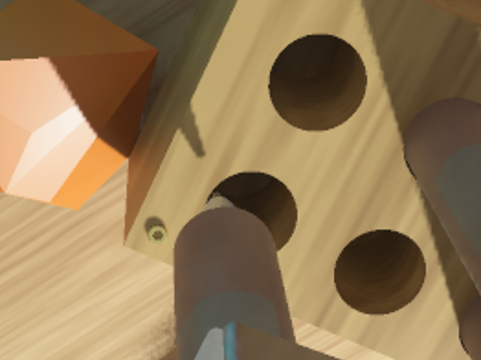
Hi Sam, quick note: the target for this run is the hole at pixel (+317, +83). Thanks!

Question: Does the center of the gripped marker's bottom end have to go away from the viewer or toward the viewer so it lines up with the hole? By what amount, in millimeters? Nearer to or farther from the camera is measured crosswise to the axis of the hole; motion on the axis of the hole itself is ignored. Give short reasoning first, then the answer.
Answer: Leading end at (217, 196), hole at (317, 83)
Gap along the axis ≈ 4.8 mm
Pushed straight in, it lands at (216, 188)
Its miss has a component of 75.1 px away from the viewer
Scale that way ≈ 4.77 px/mm
Offset = 75.1 / 4.77 = 15.7 mm
Final answer: Toward, 15.7 mm
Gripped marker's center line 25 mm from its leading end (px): (222, 240)
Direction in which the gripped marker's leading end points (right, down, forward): [-0.02, -0.45, 0.89]
